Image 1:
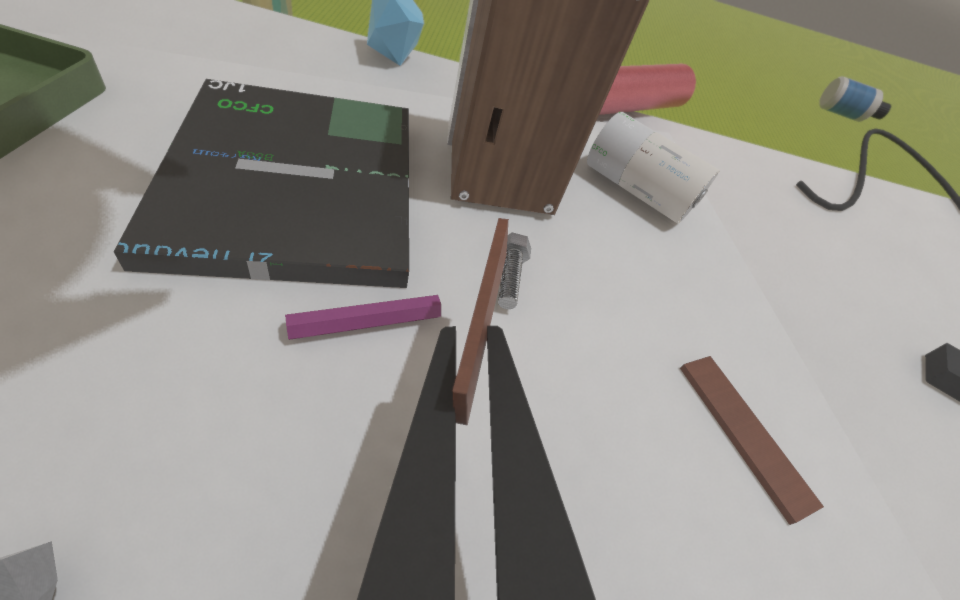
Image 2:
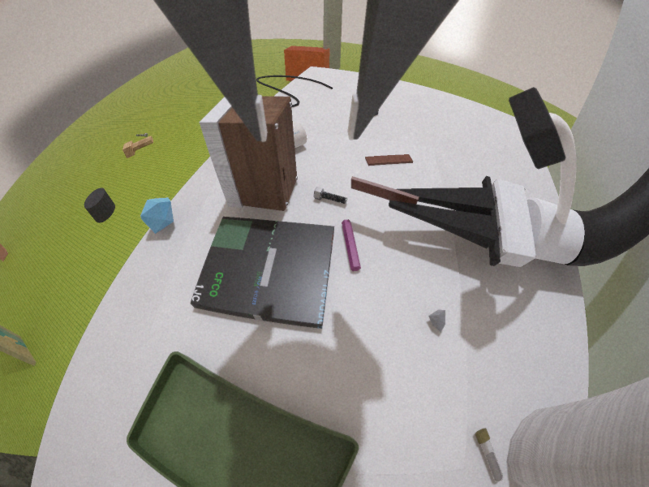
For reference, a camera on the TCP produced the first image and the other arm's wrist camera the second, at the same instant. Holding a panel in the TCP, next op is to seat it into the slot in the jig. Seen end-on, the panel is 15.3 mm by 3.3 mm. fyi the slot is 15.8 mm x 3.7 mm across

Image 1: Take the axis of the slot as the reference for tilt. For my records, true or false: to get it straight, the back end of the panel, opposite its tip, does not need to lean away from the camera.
False
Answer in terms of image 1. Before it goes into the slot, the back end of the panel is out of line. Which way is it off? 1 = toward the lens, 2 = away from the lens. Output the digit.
1
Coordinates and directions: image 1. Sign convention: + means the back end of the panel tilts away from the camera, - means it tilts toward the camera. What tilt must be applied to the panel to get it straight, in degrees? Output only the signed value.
+5
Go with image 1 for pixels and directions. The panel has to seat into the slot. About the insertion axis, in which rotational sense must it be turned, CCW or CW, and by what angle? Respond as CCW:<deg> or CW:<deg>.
CW:12
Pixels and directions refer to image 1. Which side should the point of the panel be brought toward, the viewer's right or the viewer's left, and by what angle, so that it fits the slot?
The viewer's left, 12°
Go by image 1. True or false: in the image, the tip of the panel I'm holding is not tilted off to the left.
True
